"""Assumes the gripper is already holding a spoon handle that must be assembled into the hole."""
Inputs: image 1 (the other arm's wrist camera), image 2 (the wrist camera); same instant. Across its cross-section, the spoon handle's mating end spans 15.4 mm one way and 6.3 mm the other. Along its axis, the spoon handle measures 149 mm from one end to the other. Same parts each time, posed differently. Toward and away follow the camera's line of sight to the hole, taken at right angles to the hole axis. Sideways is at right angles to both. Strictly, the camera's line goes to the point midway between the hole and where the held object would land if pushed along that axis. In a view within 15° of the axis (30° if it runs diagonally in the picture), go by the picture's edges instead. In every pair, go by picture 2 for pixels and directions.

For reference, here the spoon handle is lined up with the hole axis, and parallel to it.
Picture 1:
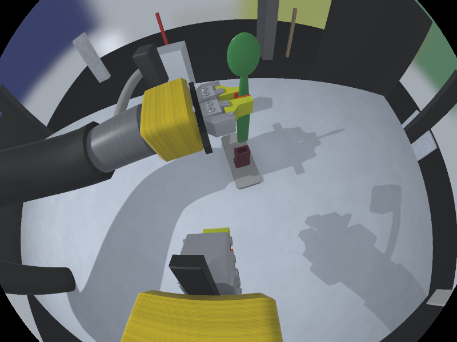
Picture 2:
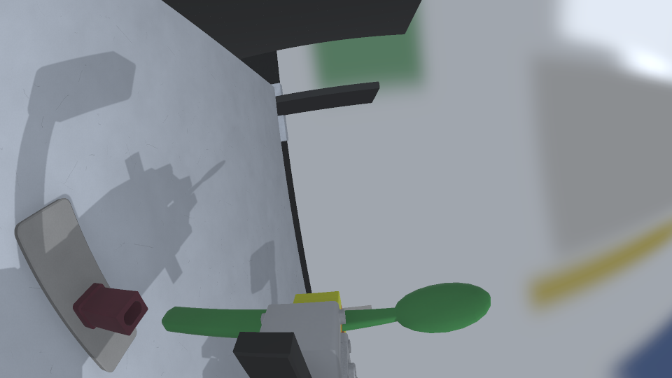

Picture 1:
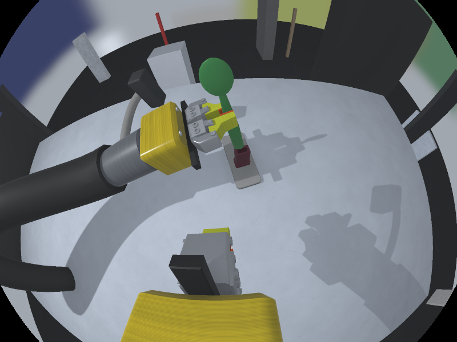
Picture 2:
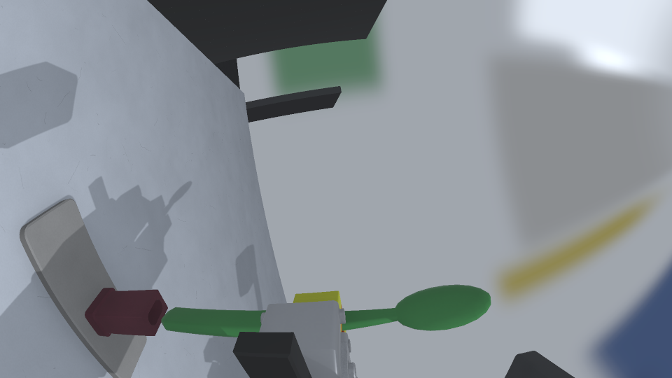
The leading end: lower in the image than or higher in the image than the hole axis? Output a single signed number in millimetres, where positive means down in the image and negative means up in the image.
3.0
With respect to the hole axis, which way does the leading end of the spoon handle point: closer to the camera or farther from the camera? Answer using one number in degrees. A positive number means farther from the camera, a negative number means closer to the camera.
6
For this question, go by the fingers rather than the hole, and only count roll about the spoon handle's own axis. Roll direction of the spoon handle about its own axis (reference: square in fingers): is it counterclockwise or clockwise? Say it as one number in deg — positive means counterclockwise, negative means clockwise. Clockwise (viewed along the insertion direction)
-7
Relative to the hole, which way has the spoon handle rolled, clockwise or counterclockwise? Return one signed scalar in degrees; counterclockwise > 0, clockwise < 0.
-7
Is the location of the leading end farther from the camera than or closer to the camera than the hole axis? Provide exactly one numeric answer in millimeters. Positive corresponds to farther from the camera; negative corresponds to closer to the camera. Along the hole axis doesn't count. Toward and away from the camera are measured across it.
-3.7
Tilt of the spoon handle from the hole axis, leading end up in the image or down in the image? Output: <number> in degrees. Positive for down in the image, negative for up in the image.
-6
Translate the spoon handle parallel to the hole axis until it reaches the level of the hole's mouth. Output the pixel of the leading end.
[152, 318]
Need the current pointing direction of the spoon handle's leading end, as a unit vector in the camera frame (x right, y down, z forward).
[-0.99, 0.12, 0.06]
